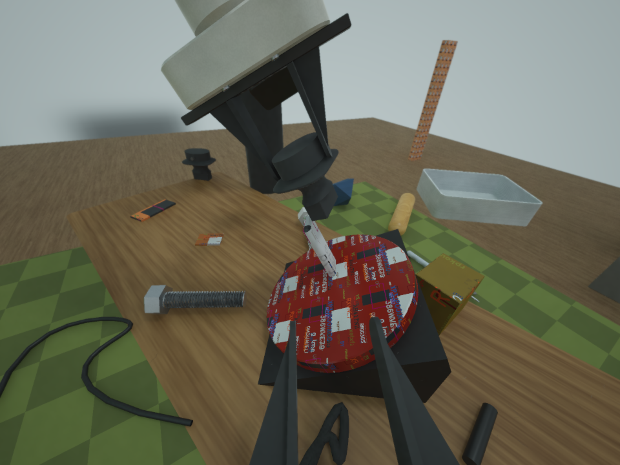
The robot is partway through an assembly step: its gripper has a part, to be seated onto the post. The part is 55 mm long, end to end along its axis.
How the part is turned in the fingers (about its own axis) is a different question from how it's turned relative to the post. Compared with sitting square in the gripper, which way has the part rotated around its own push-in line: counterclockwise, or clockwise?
It has rotated clockwise, by 17 degrees.
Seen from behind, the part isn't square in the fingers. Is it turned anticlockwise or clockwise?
clockwise
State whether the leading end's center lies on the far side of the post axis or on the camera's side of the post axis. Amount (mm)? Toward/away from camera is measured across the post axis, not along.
2.0 mm to the far side
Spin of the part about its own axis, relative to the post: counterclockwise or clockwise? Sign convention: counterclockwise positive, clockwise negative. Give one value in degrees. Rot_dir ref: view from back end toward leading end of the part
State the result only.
-17
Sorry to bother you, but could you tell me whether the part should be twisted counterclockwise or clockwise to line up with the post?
Counterclockwise
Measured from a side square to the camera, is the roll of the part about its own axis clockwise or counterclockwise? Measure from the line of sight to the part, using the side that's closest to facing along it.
clockwise
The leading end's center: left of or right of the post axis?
right
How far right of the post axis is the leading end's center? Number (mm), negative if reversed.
19.1
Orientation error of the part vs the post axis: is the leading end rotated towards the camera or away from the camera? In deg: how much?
0°
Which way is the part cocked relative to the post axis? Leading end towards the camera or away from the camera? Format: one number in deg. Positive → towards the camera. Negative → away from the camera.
0
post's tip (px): (306, 222)
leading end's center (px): (325, 208)
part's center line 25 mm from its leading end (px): (312, 182)
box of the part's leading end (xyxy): [311, 196, 338, 221]
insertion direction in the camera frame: [0.43, 0.75, 0.50]
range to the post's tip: 20.1 cm
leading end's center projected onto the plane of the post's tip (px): (326, 210)
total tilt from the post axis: 0°
